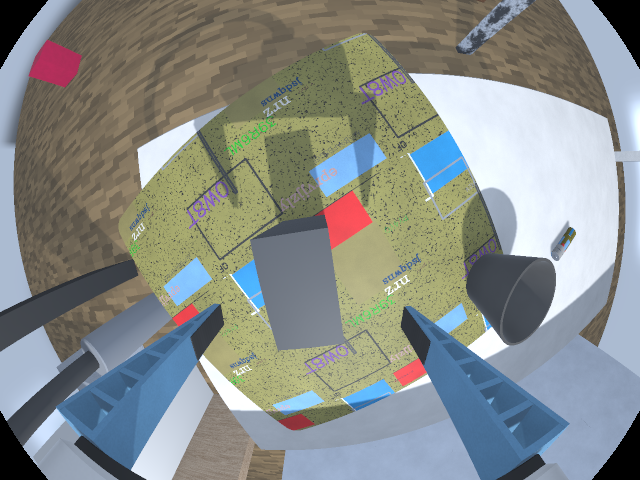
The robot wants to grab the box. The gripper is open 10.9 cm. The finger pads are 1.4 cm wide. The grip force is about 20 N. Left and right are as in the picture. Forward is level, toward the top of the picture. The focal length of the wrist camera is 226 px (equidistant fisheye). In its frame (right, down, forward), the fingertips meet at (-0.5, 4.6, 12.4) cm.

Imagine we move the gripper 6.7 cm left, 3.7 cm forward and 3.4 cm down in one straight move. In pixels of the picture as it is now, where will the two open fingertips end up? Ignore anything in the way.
(163, 243) and (293, 245)

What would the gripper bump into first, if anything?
The box

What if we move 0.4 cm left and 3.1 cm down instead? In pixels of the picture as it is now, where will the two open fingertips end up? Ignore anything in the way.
(233, 294) and (382, 296)

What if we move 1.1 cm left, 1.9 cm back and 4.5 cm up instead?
(180, 380) and (401, 394)
